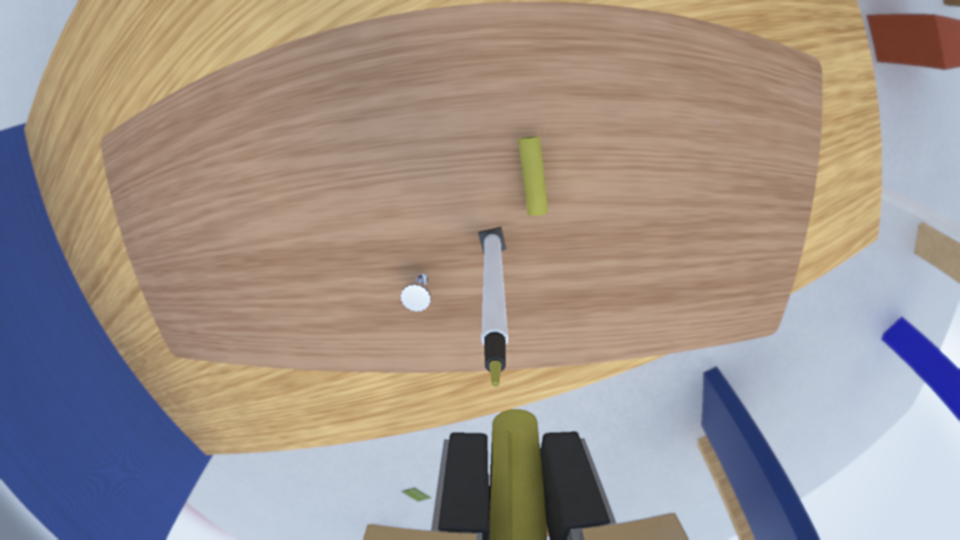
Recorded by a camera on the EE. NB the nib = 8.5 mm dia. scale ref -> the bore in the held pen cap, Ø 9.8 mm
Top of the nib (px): [495, 384]
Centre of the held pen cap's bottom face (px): [514, 423]
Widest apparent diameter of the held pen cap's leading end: 46 px
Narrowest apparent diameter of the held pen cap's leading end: 30 px
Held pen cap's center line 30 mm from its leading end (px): [516, 513]
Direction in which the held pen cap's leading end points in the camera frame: [0.06, -0.38, 0.92]
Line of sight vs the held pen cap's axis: 47°
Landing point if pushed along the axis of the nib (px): [511, 380]
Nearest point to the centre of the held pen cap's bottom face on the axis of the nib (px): [496, 427]
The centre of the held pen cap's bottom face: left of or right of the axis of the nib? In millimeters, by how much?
Right, 5.4 mm
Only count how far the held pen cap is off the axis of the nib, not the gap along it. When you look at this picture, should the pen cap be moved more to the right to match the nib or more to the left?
left
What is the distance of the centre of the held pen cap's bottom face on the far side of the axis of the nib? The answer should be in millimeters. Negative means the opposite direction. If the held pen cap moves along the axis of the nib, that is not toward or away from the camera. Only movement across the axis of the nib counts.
-1.3
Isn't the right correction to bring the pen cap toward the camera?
No
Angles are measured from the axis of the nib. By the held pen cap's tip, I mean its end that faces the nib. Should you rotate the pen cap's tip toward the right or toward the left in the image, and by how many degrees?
Toward the left, 2°
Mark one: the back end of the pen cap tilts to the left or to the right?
left
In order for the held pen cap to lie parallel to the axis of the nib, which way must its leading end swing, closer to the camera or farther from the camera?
Closer
